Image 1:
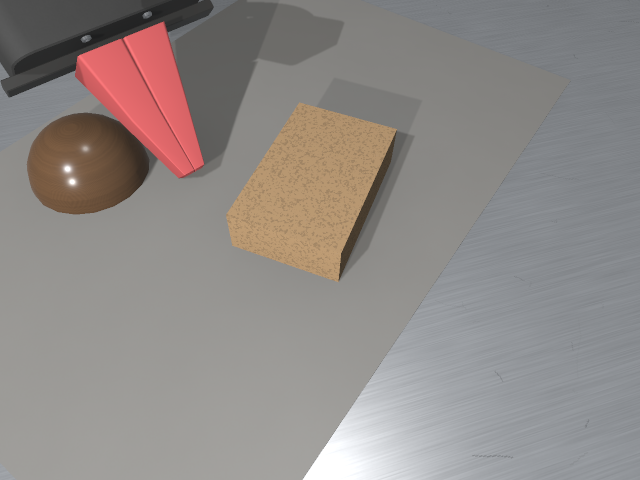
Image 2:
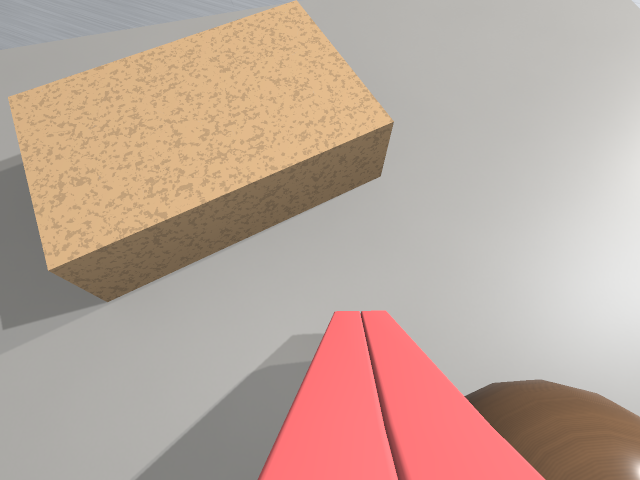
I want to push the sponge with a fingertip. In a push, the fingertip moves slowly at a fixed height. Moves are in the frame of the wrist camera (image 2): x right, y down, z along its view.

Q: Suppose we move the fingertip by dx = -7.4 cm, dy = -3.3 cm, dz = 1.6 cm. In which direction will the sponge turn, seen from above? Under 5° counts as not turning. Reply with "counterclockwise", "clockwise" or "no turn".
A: clockwise

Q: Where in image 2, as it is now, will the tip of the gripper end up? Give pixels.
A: [114, 213]

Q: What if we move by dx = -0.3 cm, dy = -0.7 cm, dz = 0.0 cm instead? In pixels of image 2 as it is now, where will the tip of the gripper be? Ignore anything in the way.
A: [346, 307]
